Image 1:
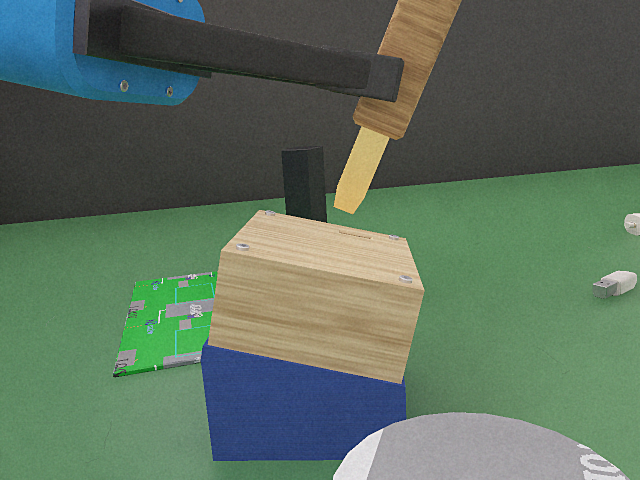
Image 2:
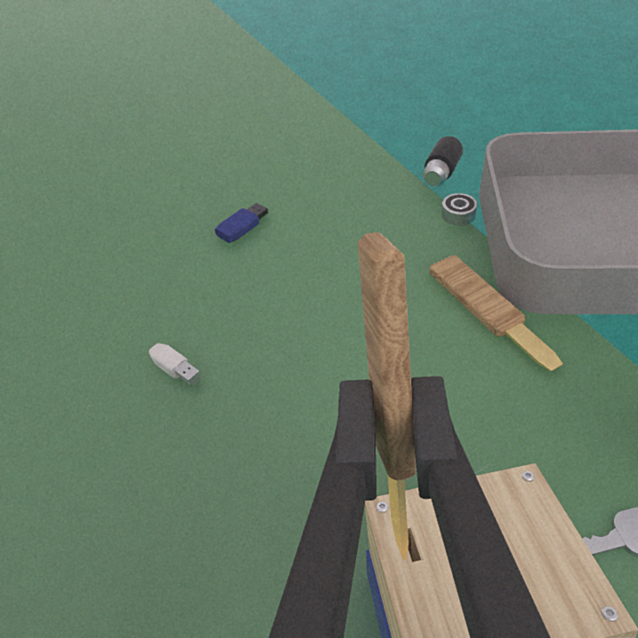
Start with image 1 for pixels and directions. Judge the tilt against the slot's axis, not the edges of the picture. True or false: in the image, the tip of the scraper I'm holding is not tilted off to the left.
False
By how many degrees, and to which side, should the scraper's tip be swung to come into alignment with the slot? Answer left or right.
11 degrees, right
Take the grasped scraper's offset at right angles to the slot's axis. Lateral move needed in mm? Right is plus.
7 mm
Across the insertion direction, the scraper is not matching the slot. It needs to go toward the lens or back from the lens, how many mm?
Toward the lens, 5 mm.
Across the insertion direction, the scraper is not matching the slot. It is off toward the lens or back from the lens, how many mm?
Back from the lens, 5 mm.
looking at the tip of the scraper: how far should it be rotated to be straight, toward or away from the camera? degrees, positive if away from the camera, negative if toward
-2°
